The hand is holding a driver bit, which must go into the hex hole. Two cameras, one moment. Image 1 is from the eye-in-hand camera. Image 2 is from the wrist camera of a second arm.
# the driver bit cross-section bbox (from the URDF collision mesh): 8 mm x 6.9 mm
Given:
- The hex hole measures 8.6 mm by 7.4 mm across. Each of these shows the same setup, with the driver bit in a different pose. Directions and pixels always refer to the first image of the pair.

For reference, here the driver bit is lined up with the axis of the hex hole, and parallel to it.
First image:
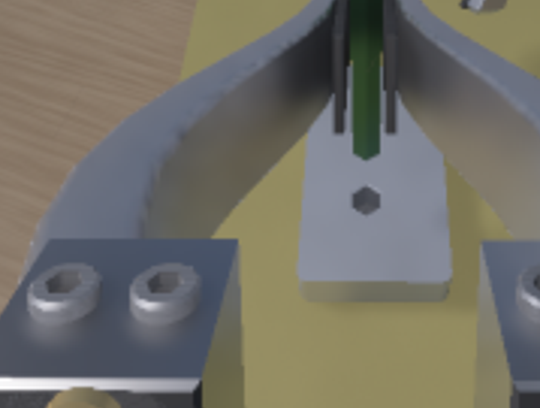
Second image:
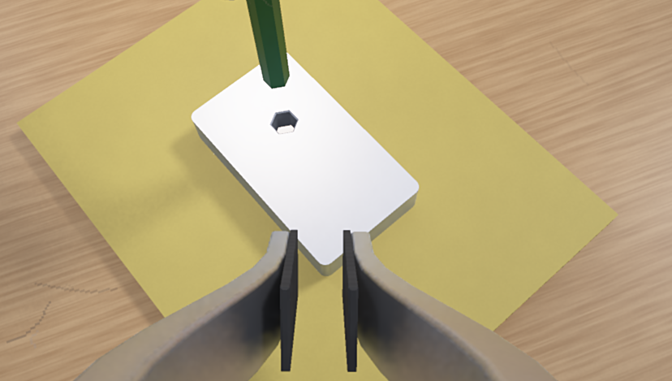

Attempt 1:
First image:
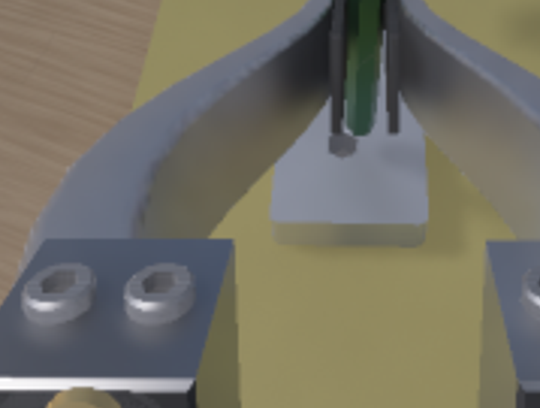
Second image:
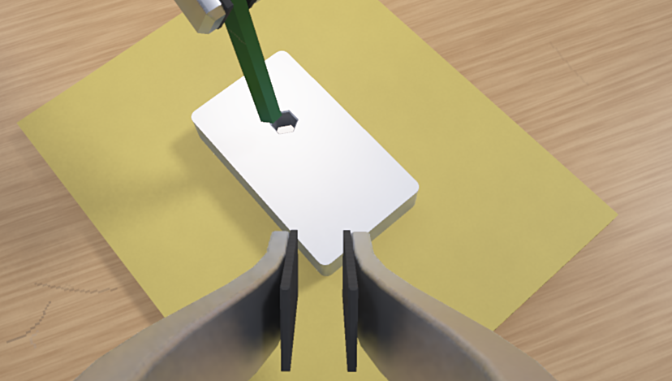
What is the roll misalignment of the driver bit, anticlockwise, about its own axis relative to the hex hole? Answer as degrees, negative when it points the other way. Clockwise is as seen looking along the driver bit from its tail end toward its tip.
-24
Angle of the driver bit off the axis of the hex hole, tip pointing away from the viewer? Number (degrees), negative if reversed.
9
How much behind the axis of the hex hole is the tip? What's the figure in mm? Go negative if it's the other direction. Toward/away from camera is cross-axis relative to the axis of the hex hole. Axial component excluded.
-0.1
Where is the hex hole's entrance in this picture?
(342, 143)
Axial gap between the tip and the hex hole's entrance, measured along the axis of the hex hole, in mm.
9.4 mm

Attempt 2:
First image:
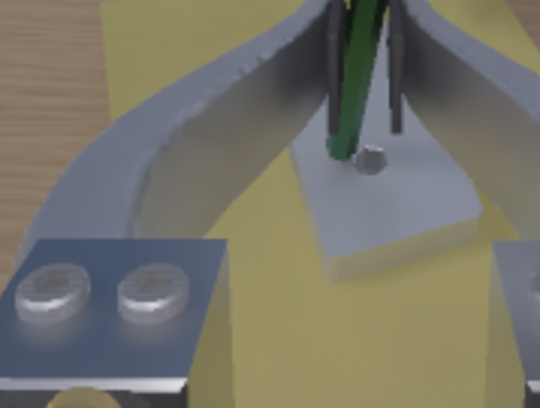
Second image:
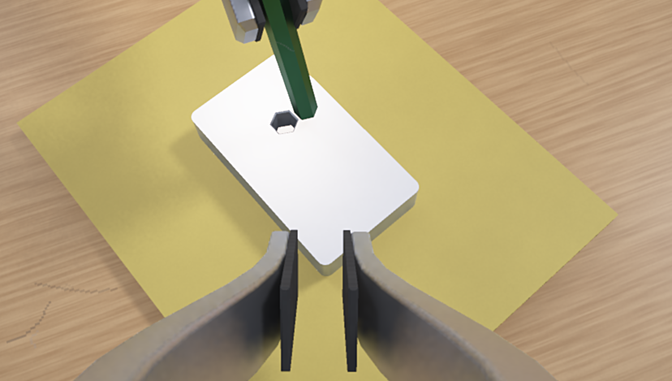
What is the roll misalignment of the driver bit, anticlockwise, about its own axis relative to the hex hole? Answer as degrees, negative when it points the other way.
0
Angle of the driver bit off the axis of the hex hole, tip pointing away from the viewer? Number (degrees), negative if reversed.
3
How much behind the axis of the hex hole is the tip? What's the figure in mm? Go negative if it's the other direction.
0.5
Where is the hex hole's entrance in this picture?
(370, 160)
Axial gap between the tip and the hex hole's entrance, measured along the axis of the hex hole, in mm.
3.3 mm

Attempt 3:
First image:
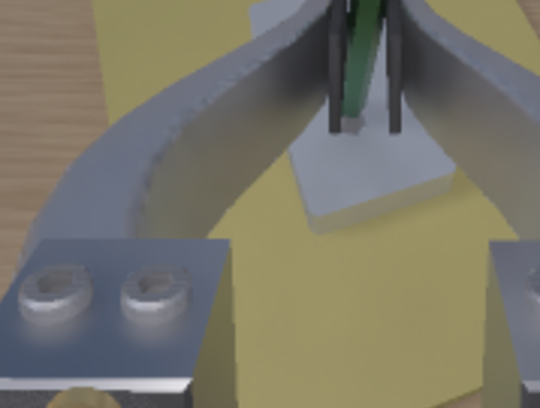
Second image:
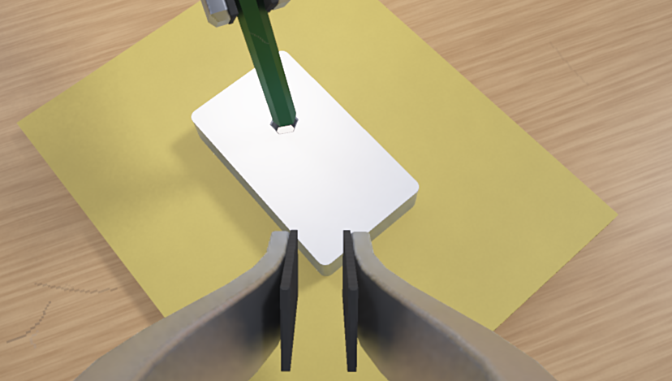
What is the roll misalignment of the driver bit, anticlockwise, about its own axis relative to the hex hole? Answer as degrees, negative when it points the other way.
4
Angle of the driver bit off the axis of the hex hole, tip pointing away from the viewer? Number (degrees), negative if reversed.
10
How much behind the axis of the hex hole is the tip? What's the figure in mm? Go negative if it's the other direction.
1.6
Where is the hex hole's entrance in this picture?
(350, 119)
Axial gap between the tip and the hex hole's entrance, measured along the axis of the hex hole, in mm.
4.9 mm
